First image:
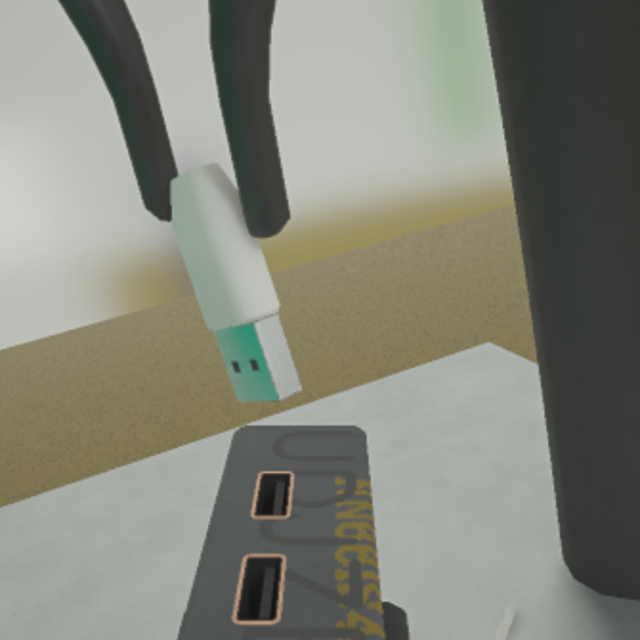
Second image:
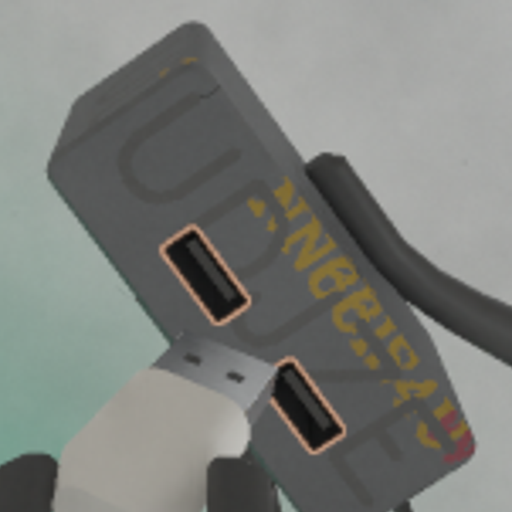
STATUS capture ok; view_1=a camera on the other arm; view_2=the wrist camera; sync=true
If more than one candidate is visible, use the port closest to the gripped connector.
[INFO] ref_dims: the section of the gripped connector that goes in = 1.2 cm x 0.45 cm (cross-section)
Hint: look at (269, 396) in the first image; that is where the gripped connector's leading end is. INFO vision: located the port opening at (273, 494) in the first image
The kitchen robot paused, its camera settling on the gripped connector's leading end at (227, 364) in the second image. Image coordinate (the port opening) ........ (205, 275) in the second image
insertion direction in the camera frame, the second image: [0.02, -0.14, 0.99]
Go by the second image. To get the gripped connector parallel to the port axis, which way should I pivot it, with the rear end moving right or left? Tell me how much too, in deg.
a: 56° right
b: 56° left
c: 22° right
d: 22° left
c
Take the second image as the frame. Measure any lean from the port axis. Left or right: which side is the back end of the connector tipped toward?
Left
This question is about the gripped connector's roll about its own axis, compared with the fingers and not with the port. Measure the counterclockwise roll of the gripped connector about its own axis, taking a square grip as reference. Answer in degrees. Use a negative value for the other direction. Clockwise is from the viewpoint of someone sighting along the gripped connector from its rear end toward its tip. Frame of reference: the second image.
-12
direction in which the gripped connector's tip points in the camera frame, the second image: [0.39, -0.14, 0.91]
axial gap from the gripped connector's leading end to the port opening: 20 mm
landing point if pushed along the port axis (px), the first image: (273, 507)
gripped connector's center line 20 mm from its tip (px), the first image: (226, 268)
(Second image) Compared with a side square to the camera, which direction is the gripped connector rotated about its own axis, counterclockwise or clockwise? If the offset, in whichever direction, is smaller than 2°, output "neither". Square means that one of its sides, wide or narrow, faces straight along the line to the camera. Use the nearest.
counterclockwise
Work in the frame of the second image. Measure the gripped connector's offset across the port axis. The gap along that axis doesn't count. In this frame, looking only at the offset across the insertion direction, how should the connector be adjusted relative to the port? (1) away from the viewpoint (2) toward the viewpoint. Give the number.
2
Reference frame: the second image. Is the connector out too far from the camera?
Yes
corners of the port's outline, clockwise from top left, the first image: (261, 473), (291, 473), (286, 516), (253, 516)
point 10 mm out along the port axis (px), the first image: (271, 440)
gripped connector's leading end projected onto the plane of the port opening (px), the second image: (224, 297)
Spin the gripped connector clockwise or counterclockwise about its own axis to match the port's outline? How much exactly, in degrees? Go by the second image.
42° clockwise
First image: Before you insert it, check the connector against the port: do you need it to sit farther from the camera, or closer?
Farther
